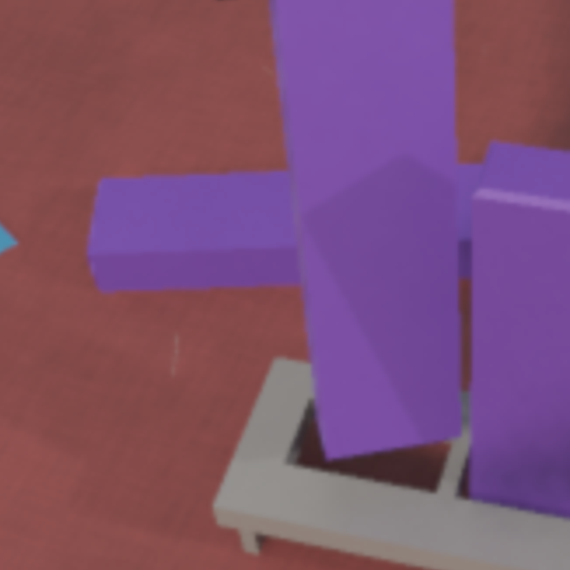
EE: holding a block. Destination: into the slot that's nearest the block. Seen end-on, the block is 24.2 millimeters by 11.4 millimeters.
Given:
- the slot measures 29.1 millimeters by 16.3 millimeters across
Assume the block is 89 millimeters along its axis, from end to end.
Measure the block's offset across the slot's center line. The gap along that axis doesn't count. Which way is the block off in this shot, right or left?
It's off to the right.
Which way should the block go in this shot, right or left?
It should go left.
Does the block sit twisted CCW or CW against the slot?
It sits twisted 27° CCW.
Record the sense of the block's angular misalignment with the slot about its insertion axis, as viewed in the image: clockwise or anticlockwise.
anticlockwise
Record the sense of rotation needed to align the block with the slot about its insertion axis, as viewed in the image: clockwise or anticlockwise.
clockwise
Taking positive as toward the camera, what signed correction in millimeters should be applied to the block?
-3.2 mm
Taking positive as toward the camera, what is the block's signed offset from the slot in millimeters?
+3.2 mm
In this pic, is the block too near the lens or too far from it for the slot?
Too near
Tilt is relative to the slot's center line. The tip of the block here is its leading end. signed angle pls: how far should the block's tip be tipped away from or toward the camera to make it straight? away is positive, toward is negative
+14°
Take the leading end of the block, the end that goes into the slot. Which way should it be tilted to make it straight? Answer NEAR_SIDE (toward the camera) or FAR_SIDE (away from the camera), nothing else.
FAR_SIDE
